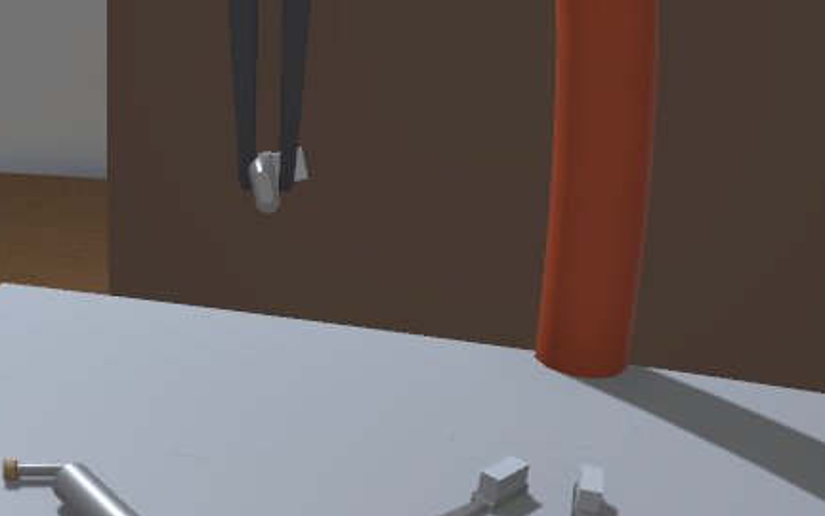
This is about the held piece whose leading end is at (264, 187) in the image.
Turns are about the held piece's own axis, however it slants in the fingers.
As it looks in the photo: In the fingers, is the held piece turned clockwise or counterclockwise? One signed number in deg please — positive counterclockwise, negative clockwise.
13

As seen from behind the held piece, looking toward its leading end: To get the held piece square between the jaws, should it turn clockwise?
no

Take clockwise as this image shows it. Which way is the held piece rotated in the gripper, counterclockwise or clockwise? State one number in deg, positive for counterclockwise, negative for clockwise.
13
